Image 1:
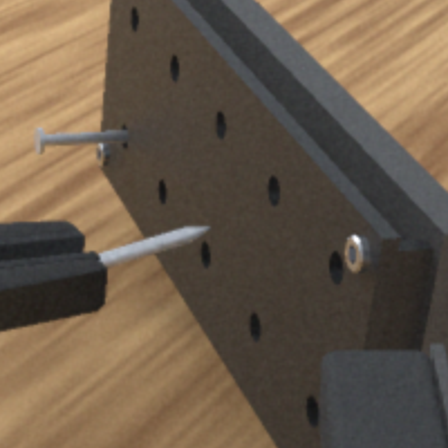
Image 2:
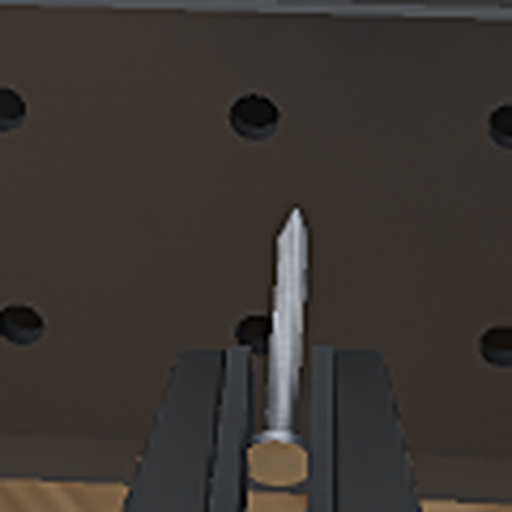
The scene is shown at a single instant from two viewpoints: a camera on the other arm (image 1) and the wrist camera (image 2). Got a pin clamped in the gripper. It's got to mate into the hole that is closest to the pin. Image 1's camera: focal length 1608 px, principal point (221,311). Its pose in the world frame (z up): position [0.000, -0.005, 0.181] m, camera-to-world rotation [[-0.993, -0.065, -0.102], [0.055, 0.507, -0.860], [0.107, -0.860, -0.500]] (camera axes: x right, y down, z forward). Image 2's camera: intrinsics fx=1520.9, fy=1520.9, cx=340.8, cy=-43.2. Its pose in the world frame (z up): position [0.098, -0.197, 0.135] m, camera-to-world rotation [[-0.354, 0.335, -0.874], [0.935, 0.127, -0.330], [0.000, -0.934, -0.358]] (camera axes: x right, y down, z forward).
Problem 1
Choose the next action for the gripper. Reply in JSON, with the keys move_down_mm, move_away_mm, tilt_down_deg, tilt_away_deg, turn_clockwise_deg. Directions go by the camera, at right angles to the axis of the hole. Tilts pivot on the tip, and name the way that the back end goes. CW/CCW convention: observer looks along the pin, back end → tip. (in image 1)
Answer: {"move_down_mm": -5.7, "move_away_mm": 3.7, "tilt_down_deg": -13, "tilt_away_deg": -4, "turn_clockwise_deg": 0}
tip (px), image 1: (210,228)
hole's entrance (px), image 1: (273,191)
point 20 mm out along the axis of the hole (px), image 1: (165,197)
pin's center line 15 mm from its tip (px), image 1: (128,253)
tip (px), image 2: (296,210)
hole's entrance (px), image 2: (254,117)
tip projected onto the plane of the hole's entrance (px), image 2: (309,146)
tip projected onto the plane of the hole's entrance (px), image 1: (283,223)
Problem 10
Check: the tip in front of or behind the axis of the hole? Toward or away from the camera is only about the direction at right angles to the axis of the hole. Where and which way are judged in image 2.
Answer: behind
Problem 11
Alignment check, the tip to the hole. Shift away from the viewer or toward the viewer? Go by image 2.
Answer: toward
